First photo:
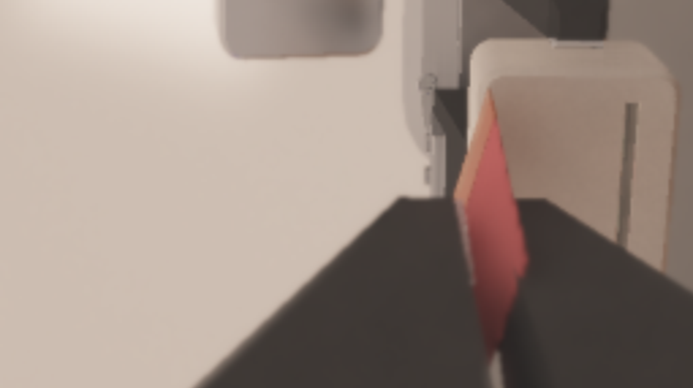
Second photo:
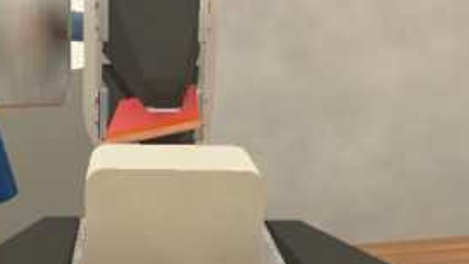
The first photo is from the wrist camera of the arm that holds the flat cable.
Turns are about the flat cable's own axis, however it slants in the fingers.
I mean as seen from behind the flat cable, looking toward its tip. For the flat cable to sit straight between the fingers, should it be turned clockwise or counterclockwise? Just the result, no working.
Counterclockwise

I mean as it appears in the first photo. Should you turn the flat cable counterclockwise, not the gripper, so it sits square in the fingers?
Yes

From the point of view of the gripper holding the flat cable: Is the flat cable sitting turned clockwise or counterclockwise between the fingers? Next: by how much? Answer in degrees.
Clockwise, 14°

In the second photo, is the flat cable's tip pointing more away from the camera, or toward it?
Toward

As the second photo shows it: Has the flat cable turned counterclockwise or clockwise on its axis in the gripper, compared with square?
Counterclockwise
